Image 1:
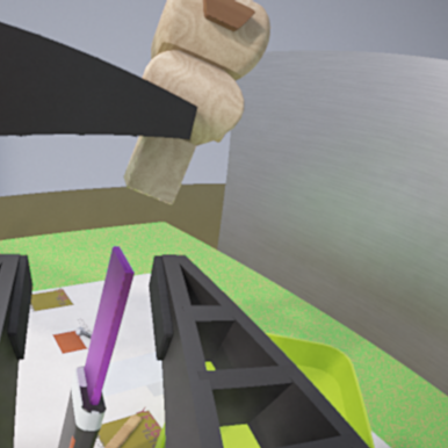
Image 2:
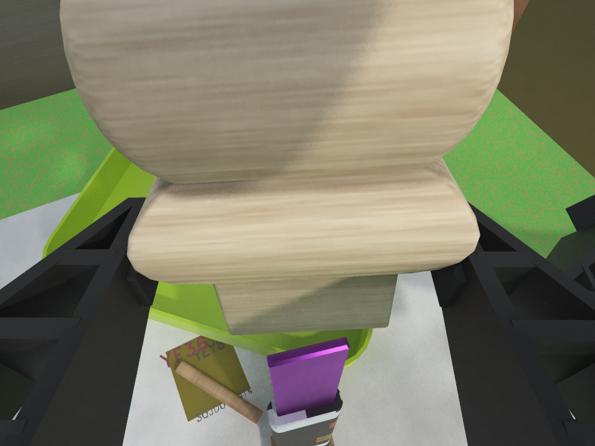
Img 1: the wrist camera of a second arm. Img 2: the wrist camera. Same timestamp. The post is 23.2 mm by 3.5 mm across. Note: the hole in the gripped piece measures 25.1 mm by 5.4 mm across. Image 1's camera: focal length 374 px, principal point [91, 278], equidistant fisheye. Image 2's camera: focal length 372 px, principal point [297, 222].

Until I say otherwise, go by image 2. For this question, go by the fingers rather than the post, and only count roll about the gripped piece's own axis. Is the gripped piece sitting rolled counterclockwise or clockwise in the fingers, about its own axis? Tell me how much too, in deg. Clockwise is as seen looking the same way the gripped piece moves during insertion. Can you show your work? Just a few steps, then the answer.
Across its leading end, its midline runs from [232, 307] to [382, 299]
Square in the fingers, that would run from [232, 306] to [383, 301]
So it's rolled about 1° counterclockwise
Answer: 1° counterclockwise
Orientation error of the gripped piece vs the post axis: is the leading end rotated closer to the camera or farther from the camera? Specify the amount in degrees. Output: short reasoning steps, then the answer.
Leading end at [307, 303]
50 mm back along its center line: [292, 89]
If it were straight, that would be at [315, 117]
The difference has a component of 31.7 px farther from the camera
At about 4.33 px/mm, that's 31.7 / 4.33 = 7.3 mm
Its back end leans asin(7.3 / 50) = 8° that way, so its leading end points closer to the camera
Answer: 8° closer
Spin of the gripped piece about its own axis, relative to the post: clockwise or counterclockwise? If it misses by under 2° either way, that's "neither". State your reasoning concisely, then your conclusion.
Across its leading end, its midline runs from [232, 307] to [382, 299]
Matched to the post, that would run from [232, 321] to [378, 287]
So it's rolled about 12° clockwise
Answer: clockwise
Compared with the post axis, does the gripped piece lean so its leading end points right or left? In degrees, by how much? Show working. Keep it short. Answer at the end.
Leading end at [307, 303]
50 mm back along its center line: [292, 89]
If it were straight, that would be at [315, 117]
The difference has a component of 26.7 px left
At about 7.57 px/mm, that's 26.7 / 7.57 = 3.5 mm
Its back end leans asin(3.5 / 50) = 4° that way, so its leading end points right
Answer: 4° right
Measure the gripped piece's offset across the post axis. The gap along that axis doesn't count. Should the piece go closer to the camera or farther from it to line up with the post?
Closer
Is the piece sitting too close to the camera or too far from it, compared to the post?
Too far
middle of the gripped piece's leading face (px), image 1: [144, 189]
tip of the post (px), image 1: [123, 256]
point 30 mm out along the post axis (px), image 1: [143, 172]
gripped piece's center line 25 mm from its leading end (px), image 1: [172, 120]
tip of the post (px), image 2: [308, 350]
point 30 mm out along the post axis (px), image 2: [311, 299]
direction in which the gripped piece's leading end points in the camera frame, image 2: [0.06, 0.74, 0.67]
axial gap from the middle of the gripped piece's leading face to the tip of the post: 24.6 mm
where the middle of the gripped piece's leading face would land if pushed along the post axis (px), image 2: [305, 344]
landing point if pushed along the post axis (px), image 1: [128, 257]
